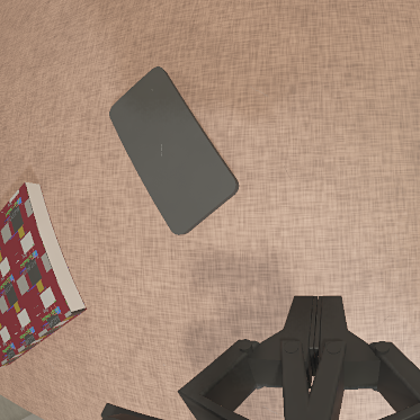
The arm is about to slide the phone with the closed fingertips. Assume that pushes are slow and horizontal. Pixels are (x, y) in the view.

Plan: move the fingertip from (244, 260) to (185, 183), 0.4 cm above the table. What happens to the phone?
It slides along with almost no turn.
